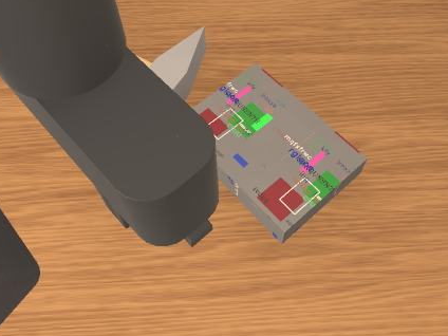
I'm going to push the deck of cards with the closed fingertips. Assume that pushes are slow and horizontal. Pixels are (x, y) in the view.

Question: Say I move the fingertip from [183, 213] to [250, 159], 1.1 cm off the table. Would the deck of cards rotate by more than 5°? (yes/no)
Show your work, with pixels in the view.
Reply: In the view, it goes mostly right.
The center of mass is at [267, 147].
The push's line passes through the center of mass.
Pushing right, through the center of mass, slides it with almost no turn.
Answer: no
